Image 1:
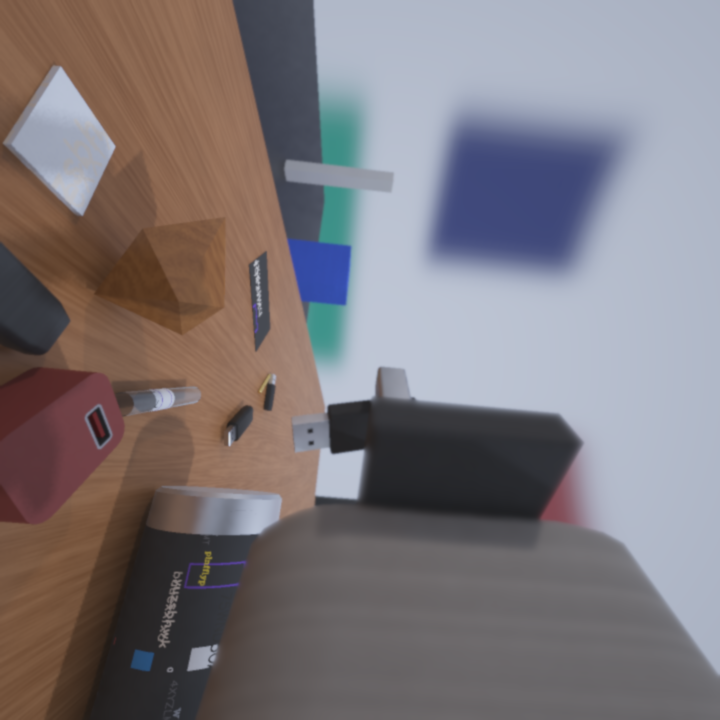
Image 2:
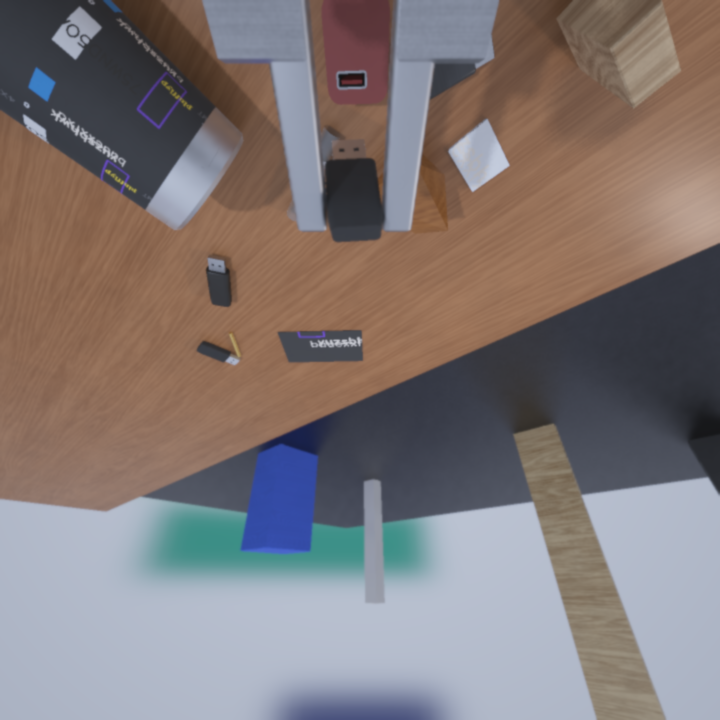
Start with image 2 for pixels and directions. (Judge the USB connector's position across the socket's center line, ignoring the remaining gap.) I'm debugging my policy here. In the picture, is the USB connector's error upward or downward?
Downward
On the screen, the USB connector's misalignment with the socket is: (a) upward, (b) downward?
(b) downward
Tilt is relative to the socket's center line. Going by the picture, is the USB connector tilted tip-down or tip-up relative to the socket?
tip-up
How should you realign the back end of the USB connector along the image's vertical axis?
Tilt it up
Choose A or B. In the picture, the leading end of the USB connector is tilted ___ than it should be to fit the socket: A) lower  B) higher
B
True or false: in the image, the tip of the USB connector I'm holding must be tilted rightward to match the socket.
True
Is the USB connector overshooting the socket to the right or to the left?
left
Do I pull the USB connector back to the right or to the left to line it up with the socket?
right
